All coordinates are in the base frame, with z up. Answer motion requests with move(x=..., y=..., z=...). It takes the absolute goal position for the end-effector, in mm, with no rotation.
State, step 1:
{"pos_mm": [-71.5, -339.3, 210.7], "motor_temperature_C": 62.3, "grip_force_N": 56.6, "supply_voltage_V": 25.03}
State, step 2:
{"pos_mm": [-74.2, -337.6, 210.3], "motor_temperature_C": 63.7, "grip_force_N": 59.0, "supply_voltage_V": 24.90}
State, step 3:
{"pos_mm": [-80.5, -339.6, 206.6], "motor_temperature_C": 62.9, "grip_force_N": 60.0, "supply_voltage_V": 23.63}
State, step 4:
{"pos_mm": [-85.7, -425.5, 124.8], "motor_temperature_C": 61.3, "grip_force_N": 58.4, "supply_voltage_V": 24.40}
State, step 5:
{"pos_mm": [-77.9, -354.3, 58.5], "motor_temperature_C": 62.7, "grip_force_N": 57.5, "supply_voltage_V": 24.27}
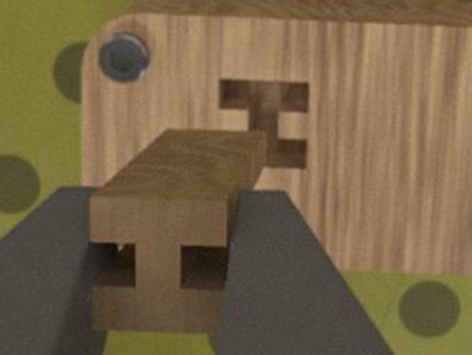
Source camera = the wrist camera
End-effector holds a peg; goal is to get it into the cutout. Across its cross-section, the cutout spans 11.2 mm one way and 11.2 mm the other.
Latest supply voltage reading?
24.27 V
